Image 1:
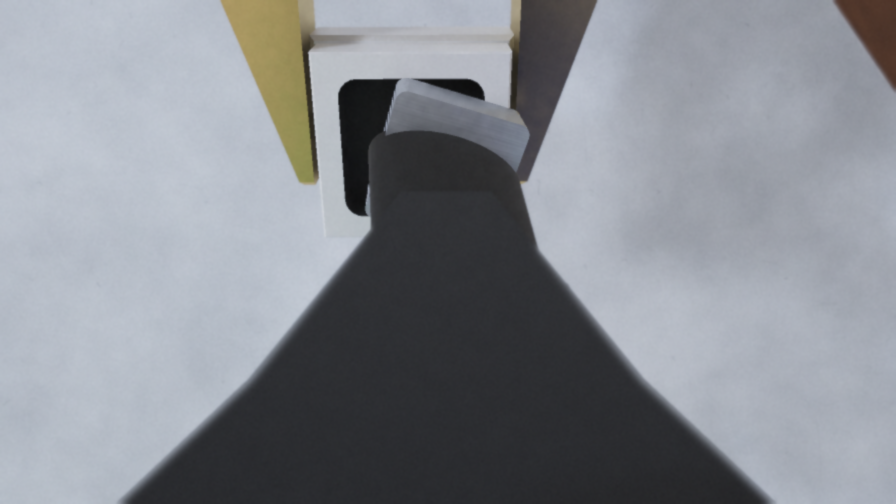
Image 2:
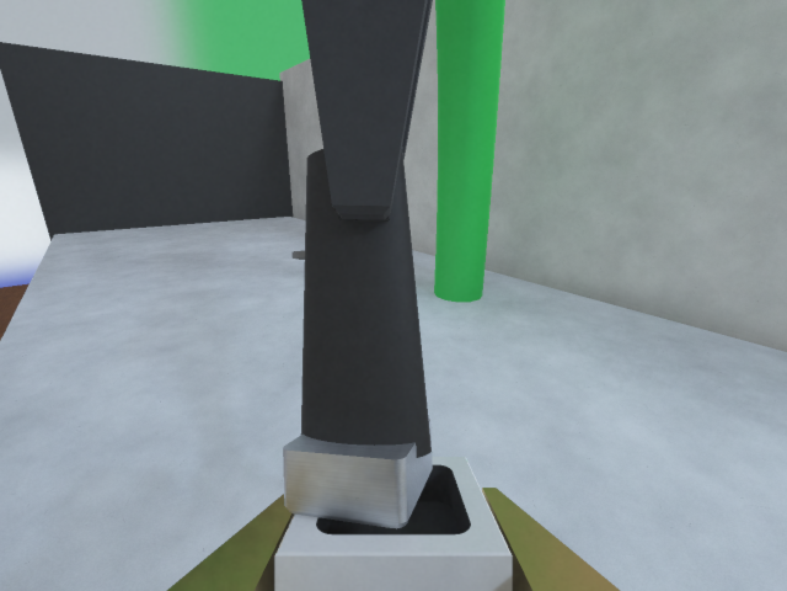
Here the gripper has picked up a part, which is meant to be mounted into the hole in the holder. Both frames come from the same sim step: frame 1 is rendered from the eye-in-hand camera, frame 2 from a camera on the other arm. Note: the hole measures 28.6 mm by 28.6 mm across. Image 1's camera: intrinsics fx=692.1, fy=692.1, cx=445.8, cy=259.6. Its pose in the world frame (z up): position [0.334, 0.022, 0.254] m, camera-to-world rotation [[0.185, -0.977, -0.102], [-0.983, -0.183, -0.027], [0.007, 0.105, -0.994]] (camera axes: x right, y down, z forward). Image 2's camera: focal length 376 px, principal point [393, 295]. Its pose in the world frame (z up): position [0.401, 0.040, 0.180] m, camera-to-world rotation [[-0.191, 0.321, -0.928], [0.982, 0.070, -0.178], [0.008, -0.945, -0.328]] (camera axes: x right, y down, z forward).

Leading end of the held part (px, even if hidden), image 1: [442, 152]
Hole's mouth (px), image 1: [412, 150]
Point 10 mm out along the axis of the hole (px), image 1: [411, 166]
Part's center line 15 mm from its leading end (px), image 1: [446, 178]
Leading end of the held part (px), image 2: [365, 489]
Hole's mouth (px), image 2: [393, 493]
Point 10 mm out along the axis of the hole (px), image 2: [393, 446]
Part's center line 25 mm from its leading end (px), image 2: [361, 372]
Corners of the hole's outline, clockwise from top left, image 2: [336, 464], [450, 464], [474, 534], [312, 534]
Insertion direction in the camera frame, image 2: [0.00, 1.00, -0.02]
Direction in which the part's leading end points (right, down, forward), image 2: [0.04, 1.00, -0.03]
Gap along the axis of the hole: 0.6 mm
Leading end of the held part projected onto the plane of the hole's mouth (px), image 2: [365, 492]
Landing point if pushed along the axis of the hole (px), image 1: [442, 151]
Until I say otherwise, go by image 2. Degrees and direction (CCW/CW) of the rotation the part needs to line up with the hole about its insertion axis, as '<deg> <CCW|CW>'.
17 CCW
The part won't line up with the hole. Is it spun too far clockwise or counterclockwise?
It's spun 17° too far clockwise.
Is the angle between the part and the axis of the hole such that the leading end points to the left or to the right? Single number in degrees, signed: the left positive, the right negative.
-2
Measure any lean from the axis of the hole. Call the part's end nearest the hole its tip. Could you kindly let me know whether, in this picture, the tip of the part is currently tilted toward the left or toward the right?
The tip is tilted toward the right.
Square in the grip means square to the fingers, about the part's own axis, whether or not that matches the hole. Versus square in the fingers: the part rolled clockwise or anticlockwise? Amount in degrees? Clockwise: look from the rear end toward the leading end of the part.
17° clockwise
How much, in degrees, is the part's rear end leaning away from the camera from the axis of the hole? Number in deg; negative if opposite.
1
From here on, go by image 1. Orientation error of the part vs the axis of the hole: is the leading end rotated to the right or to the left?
Left
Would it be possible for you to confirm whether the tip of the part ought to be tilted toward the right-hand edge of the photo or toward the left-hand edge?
It ought to be tilted toward the right-hand edge.
